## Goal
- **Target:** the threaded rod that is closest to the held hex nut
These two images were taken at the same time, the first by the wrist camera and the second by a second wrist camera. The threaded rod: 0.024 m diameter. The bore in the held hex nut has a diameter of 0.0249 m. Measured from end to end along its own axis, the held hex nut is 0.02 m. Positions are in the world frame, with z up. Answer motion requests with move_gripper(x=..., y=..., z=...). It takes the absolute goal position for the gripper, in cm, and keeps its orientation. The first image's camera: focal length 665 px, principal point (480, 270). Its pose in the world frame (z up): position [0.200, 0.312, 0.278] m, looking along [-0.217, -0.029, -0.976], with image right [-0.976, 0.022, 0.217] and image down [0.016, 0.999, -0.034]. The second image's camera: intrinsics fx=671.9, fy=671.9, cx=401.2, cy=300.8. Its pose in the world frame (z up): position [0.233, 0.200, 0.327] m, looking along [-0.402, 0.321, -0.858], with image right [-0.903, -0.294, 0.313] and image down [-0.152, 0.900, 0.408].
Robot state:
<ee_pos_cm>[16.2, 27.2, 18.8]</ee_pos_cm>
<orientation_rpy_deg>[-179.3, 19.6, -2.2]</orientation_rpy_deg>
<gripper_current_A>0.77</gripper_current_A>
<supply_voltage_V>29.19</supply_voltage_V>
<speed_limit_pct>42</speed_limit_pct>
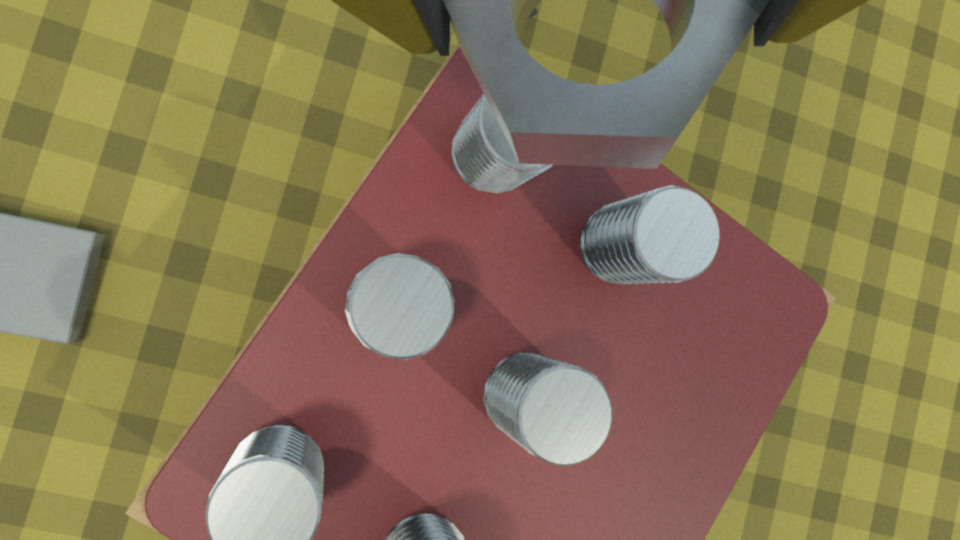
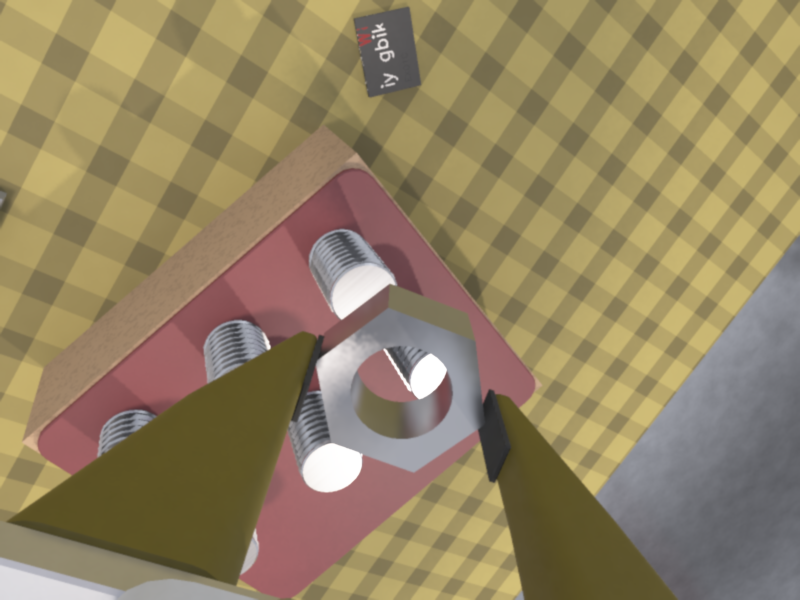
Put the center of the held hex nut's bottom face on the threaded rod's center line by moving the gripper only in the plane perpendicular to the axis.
move_gripper(x=16.0, y=27.2, z=18.8)
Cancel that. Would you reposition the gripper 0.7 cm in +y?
move_gripper(x=16.2, y=27.9, z=18.8)
